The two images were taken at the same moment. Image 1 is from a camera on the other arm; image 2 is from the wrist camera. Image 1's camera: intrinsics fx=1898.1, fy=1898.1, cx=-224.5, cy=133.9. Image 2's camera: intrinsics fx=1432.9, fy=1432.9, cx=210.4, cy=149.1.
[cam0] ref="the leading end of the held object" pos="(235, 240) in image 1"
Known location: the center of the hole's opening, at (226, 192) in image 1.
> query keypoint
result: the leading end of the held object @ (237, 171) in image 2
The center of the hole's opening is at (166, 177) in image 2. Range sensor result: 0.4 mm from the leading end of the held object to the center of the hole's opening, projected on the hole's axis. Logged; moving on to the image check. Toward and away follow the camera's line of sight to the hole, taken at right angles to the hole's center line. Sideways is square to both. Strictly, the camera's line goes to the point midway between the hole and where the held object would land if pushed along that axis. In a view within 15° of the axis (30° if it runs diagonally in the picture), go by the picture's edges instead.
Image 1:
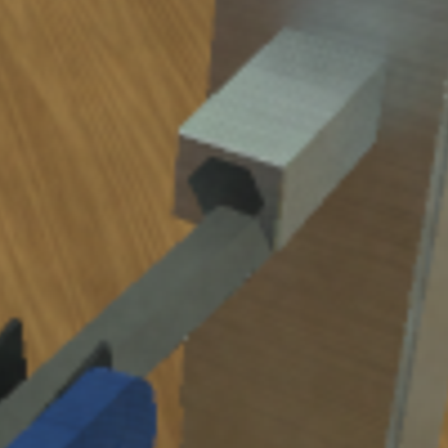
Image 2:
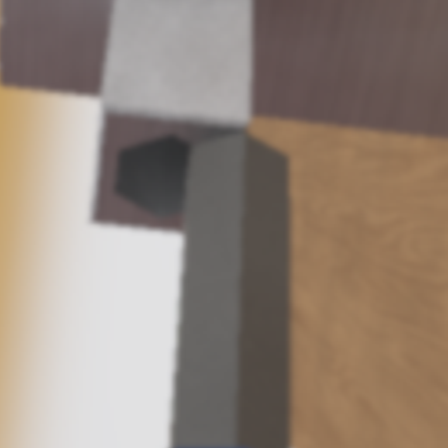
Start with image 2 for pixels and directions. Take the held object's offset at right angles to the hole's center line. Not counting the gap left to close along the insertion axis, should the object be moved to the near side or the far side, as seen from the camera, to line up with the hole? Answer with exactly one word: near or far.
far
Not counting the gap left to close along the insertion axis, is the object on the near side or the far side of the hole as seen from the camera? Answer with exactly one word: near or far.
near
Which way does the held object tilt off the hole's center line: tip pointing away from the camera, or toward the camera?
Toward
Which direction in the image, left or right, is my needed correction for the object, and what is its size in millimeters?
Left, 6.1 mm
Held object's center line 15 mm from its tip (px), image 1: (170, 301)
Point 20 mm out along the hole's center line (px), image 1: (145, 276)
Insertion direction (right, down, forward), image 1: [0.60, -0.45, 0.66]
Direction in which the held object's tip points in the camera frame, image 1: [0.65, -0.43, 0.63]
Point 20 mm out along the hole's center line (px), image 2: (151, 355)
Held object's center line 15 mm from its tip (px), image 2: (232, 308)
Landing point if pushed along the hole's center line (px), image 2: (237, 168)
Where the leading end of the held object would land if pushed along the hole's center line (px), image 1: (237, 238)
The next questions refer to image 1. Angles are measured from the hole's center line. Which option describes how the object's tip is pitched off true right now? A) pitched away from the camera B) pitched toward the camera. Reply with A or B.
B
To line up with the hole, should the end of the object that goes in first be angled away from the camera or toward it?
away
